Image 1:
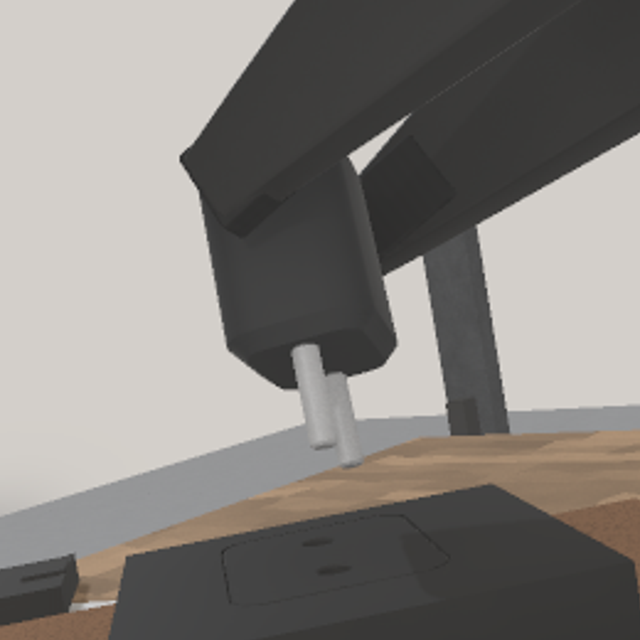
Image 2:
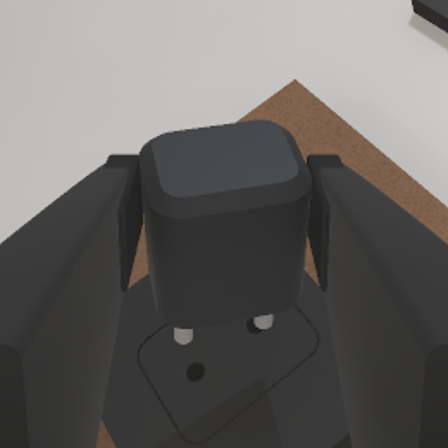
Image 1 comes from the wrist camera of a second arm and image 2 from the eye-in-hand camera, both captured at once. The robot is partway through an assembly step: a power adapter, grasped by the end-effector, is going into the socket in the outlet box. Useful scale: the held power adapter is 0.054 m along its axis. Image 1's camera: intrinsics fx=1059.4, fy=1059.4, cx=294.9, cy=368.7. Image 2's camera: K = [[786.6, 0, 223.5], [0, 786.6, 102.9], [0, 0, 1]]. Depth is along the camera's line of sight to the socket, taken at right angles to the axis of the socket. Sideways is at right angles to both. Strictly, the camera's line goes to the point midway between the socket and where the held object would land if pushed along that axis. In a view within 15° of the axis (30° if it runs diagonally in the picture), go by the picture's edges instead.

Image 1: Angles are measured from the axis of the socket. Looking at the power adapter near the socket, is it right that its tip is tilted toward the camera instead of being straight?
Yes
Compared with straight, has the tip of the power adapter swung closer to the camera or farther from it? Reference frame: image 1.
closer
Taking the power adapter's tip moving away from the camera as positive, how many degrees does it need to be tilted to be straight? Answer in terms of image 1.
21°
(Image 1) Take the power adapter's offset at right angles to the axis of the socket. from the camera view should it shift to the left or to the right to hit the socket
to the left
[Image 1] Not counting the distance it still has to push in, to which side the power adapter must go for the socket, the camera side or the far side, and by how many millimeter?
To the camera side, 2.8 mm.
